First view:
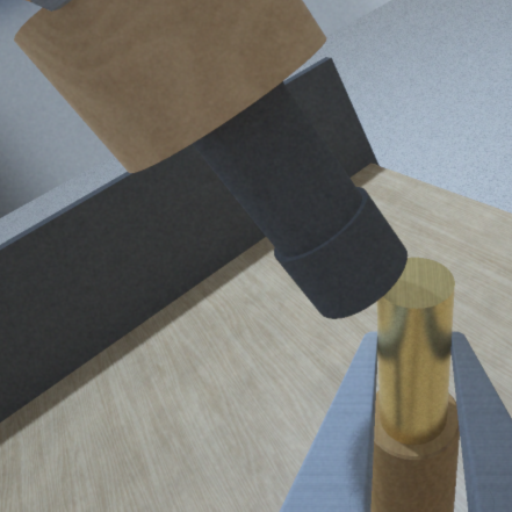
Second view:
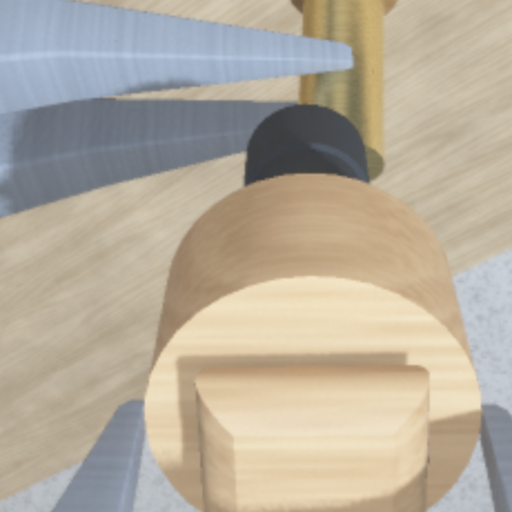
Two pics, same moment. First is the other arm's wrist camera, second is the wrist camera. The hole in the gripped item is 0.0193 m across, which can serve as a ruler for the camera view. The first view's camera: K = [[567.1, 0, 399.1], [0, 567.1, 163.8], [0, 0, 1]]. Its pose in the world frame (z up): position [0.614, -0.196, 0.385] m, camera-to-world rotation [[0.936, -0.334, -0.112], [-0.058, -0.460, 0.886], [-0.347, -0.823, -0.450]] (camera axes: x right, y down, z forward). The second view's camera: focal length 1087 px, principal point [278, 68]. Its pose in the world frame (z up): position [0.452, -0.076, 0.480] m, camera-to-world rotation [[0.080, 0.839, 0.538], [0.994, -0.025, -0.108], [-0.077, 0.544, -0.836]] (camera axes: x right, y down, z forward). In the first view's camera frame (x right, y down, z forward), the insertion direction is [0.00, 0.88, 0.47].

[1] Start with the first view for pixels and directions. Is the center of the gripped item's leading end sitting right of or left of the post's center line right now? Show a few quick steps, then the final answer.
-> Leading end at [362, 279], post at [415, 281]
Gap along the axis ≈ 6.1 mm
Pushed straight on, it lands at [363, 300]
Its miss has a component of 52.1 px left
Scale that way ≈ 4.27 px/mm
Offset = 52.1 / 4.27 = 12.2 mm
Answer: left

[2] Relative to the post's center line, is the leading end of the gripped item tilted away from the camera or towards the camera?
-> towards

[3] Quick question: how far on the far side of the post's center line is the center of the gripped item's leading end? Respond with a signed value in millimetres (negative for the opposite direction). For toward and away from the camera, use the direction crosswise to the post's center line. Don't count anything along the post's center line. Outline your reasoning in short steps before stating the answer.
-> The first view: leading end at [362, 279], post at [415, 281]
The second view: leading end at [305, 157], post at [339, 164]
Let g be the gap along the axis, d the offset away from the first view's camera, and s the offset to the right in the first view
s ≈ -12.2 mm
In the first view it looks 0.2 mm out along the axis: 0.77 g + 0.64 d + 0.04 s = 0.2
In the second view it looks -6.7 mm across the axis (right is positive): 1.0 d + 0.03 s = -6.7
Solving: g = 6.2 mm, d = -6.3 mm
Answer: -6.3

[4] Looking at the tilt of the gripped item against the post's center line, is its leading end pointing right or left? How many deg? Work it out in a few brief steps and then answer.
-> Leading end at [362, 279]
50 mm back along its center line: [224, 94]
If it were straight, that would be at [354, 63]
The difference has a component of 136.0 px left
At about 5.34 px/mm, that's 136.0 / 5.34 = 25.5 mm
Its back end leans asin(25.5 / 50) = 31° that way, so its leading end points right
Answer: right, 31°

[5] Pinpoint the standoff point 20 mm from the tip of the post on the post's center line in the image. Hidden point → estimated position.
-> [416, 210]

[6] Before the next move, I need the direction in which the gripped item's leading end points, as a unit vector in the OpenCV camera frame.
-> [0.51, 0.78, 0.35]

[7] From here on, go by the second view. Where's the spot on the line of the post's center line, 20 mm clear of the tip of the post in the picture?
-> [337, 250]

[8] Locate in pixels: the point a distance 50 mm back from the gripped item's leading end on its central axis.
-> [309, 305]

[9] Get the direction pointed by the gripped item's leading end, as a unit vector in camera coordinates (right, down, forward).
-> [0.01, -0.38, 0.92]

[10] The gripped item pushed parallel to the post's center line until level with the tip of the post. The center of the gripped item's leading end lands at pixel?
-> [307, 132]

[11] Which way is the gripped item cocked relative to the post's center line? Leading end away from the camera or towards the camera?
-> away

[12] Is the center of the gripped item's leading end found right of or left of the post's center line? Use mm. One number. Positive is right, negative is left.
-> -6.9
